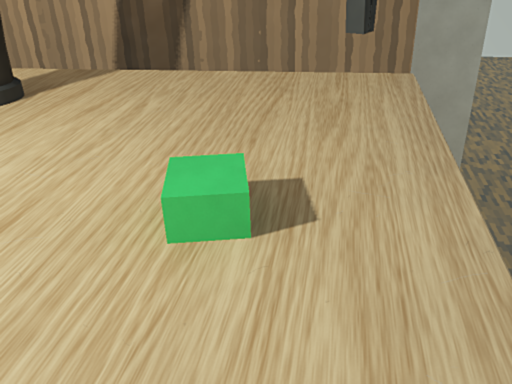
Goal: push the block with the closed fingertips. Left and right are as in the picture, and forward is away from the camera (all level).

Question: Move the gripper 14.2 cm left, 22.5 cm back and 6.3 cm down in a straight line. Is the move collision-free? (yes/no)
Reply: no
